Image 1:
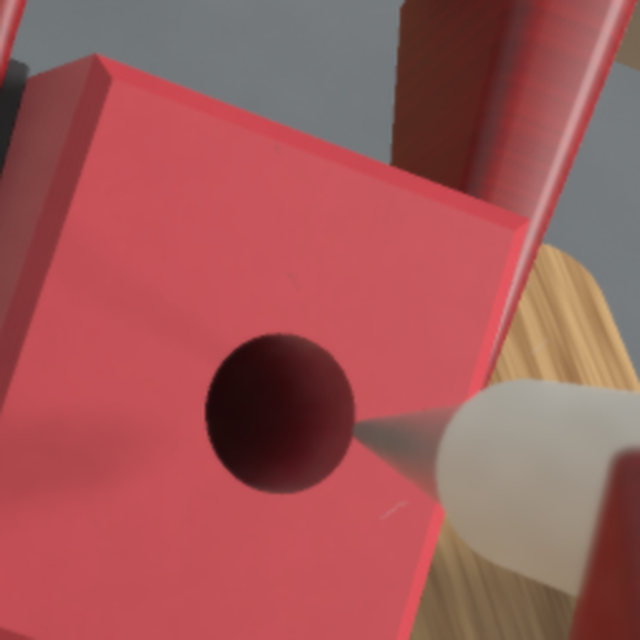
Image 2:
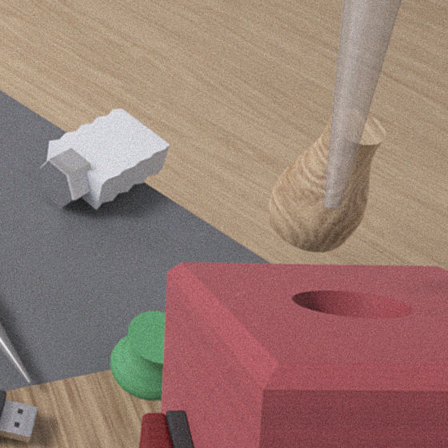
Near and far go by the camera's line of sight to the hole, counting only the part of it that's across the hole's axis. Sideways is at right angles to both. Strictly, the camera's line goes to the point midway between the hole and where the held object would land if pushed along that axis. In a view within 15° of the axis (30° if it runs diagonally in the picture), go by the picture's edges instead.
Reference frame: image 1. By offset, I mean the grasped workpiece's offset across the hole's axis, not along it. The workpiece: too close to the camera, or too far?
Too far
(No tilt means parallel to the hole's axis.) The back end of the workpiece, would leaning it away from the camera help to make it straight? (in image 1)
Yes
